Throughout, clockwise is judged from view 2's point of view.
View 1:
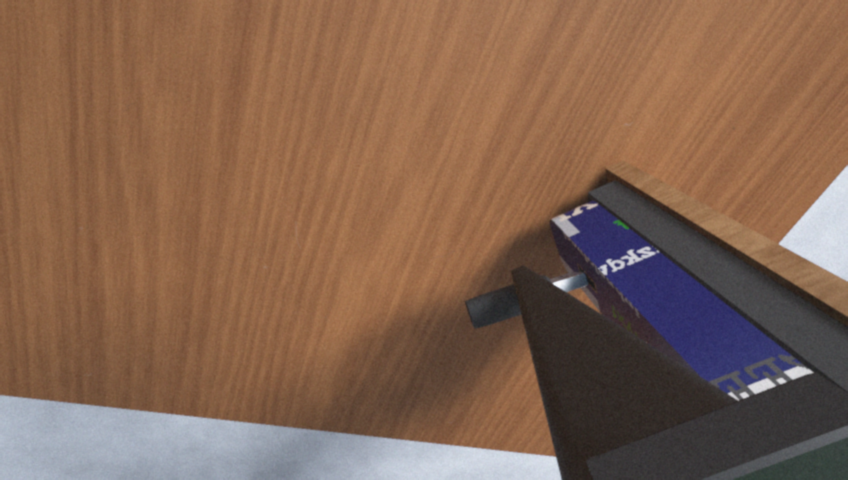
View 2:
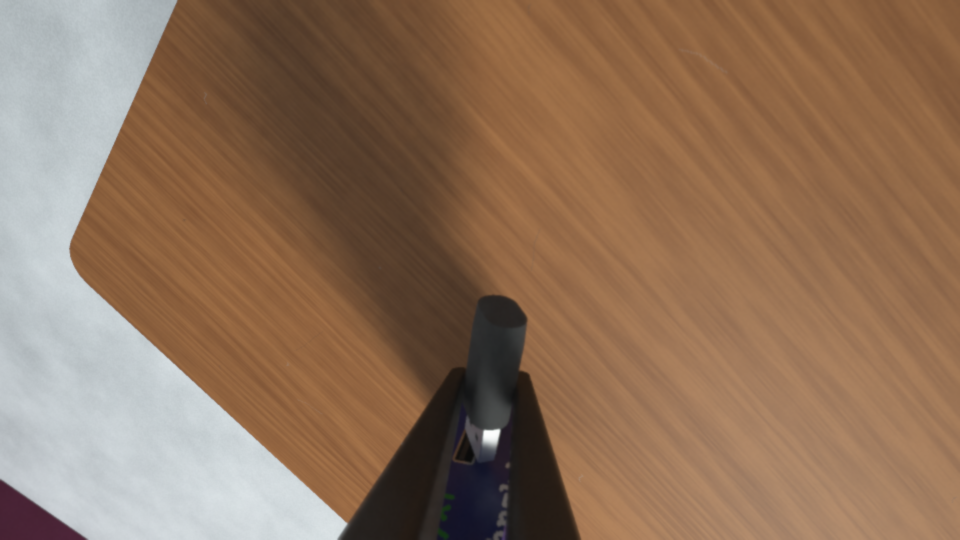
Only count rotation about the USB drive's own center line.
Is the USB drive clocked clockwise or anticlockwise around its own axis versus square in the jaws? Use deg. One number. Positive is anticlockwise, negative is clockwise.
24
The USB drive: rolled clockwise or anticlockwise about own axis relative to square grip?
Anticlockwise
